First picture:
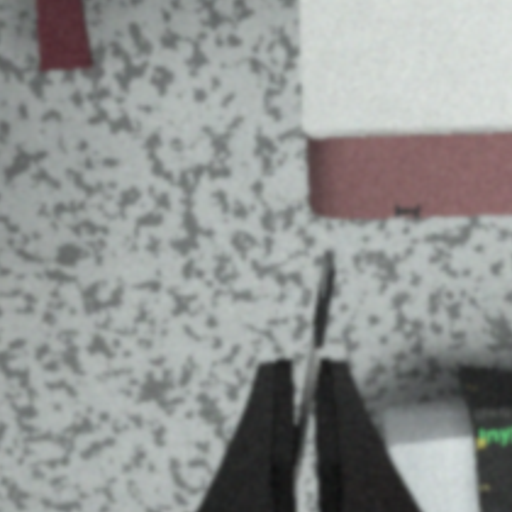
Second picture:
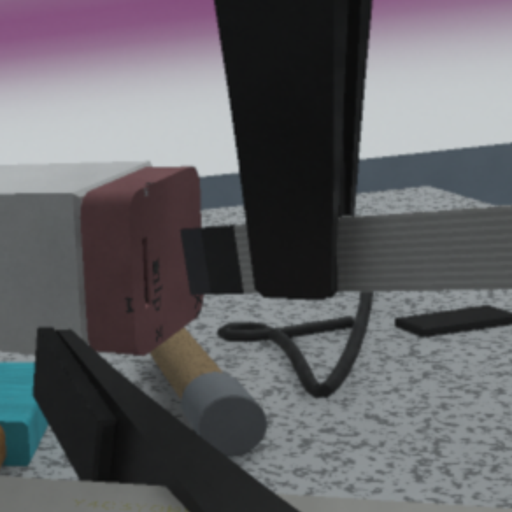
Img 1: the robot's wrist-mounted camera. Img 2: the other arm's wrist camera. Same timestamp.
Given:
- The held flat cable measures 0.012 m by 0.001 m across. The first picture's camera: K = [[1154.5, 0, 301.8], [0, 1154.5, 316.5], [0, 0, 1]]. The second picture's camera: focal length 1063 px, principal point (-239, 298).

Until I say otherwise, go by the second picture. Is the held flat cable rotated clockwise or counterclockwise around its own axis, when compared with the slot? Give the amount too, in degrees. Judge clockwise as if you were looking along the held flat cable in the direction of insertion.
0.0°

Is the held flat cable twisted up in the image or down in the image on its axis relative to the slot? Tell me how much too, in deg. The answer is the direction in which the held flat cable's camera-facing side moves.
0.0°

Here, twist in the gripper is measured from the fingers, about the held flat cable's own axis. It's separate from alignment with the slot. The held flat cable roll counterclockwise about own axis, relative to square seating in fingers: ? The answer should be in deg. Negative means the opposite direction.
-0.7

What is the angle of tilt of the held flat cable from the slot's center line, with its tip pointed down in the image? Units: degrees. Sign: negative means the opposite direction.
4.1

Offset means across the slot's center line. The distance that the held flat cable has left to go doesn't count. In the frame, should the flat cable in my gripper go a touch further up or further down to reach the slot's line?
down

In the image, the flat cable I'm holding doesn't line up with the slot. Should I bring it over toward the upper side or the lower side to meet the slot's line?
lower

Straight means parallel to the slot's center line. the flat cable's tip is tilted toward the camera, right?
no

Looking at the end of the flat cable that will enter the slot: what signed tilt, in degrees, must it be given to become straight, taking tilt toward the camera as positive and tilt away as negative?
12.1°

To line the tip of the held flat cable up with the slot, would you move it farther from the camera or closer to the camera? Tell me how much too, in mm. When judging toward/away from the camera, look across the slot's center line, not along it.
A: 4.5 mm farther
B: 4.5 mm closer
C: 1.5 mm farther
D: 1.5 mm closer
A
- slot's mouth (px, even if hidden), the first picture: (358, 182)
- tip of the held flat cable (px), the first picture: (330, 259)
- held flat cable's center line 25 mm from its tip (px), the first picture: (299, 444)
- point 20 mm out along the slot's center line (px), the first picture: (359, 329)
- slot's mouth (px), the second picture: (146, 272)
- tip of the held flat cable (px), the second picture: (186, 261)
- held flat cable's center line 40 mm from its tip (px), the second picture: (432, 250)
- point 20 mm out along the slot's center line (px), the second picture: (258, 277)
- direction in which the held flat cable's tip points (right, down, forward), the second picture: [-0.59, 0.01, 0.81]
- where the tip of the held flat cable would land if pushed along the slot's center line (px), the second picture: (137, 259)
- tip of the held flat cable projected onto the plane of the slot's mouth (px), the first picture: (329, 190)
